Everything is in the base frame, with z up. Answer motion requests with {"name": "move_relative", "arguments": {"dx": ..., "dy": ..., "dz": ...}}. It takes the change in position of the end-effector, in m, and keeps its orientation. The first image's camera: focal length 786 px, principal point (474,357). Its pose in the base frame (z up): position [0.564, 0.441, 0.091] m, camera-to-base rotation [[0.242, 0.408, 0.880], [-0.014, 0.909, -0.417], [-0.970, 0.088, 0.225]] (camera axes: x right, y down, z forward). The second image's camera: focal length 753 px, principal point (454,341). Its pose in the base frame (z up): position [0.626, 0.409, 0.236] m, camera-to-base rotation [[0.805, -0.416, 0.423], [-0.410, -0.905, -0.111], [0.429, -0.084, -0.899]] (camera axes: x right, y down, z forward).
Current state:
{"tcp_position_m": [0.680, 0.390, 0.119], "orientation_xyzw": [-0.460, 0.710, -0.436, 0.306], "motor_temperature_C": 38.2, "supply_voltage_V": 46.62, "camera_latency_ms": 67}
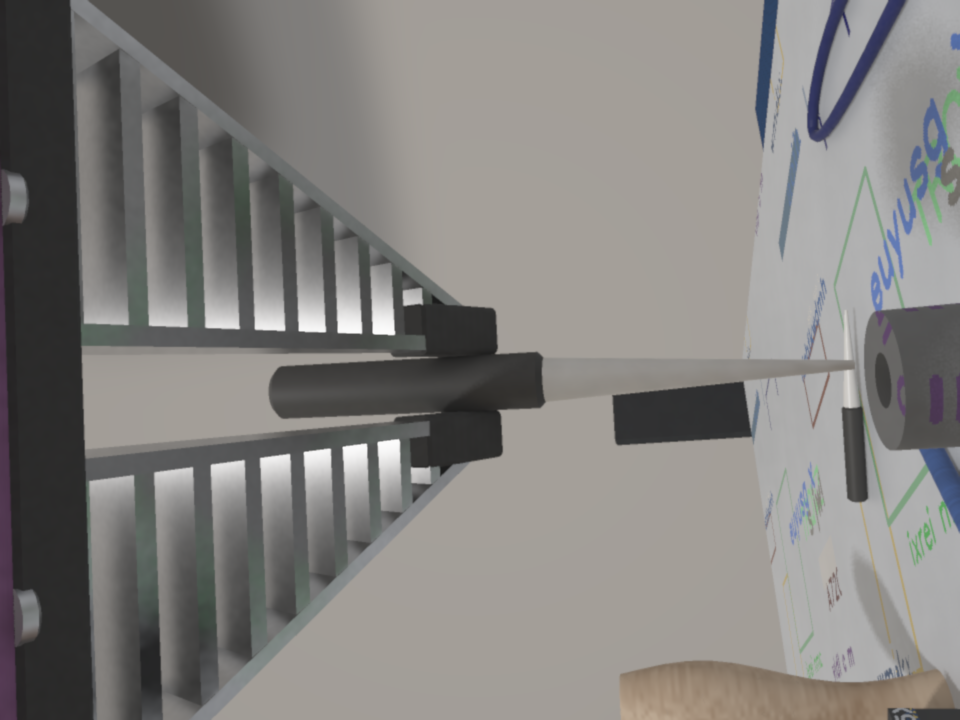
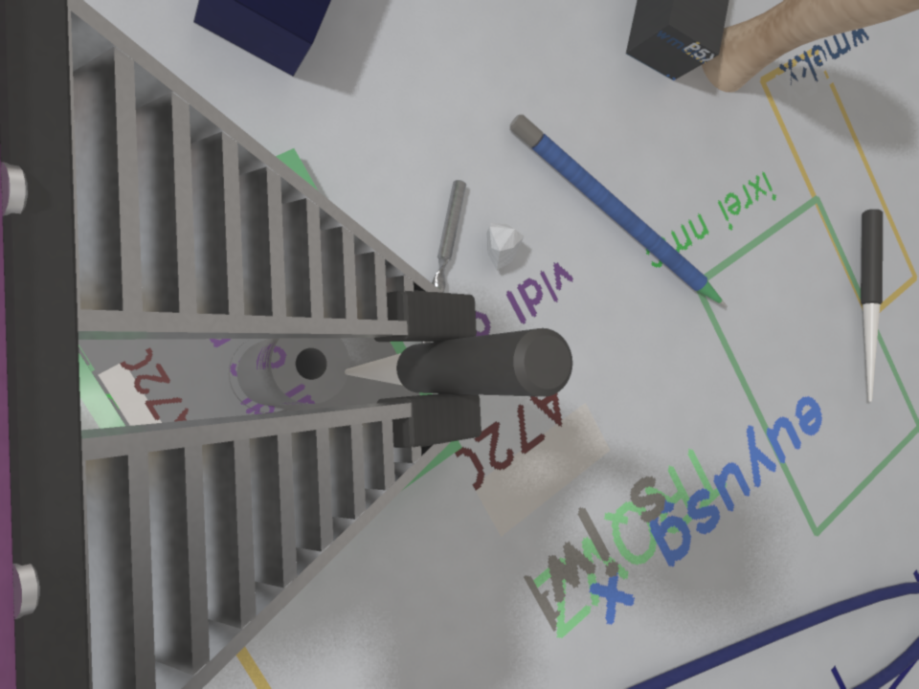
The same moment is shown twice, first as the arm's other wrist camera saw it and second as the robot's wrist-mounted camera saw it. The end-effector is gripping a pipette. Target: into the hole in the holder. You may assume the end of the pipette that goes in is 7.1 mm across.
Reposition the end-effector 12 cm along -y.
{"name": "move_relative", "arguments": {"dx": 0.000, "dy": -0.120, "dz": 0.000}}
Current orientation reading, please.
[-0.460, 0.710, -0.436, 0.306]
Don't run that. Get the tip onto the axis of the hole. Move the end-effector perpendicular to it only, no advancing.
{"name": "move_relative", "arguments": {"dx": -0.007, "dy": 0.005, "dz": 0.000}}
